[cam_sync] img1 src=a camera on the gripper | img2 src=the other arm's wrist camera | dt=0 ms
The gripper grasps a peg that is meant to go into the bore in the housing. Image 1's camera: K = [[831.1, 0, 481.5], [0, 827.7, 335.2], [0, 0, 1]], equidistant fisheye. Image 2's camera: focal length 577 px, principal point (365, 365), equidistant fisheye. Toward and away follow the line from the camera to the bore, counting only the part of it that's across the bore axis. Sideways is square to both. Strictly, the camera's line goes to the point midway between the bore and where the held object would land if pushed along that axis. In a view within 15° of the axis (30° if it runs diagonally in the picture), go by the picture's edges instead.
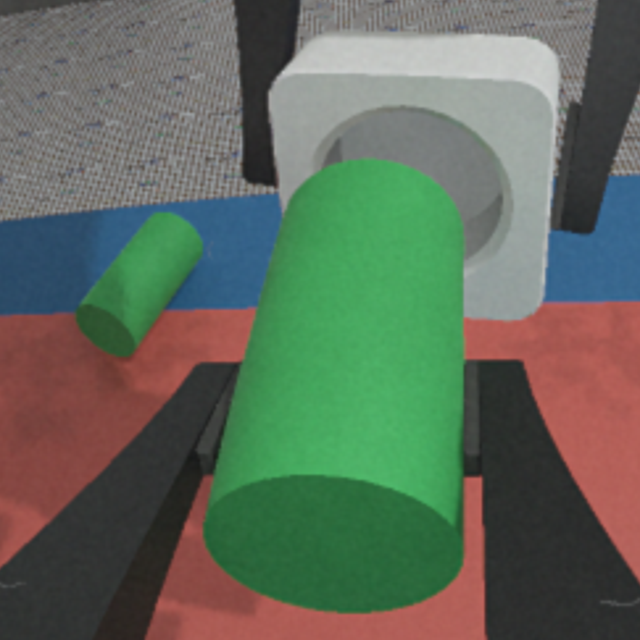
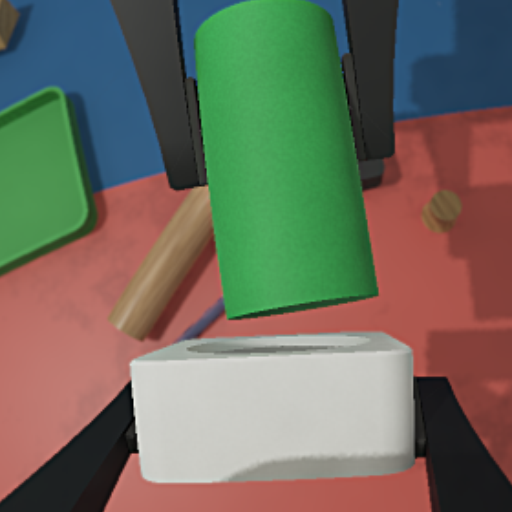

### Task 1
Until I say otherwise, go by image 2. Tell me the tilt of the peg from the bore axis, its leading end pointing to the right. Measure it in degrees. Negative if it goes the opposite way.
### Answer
7
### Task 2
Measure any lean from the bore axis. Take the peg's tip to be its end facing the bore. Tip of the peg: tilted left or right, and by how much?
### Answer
Right by 7°
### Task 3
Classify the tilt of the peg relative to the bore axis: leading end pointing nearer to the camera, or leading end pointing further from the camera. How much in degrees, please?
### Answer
Nearer, 4°
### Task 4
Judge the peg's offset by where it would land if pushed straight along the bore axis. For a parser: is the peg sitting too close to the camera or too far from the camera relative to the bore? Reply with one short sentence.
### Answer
It is too far from the camera.
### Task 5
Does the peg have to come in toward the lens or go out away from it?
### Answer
in
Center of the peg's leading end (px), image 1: (372, 237)
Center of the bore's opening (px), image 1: (407, 201)
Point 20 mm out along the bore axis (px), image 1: (385, 266)
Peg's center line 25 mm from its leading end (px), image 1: (358, 337)
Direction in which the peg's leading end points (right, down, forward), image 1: [-0.02, -0.69, 0.73]
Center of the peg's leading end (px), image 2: (303, 307)
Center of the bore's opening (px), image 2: (278, 343)
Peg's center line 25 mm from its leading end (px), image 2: (285, 189)
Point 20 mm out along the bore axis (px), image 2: (275, 242)
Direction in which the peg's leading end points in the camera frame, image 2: [0.16, 0.99, 0.07]
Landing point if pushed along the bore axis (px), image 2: (304, 340)
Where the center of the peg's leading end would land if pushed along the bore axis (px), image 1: (380, 216)
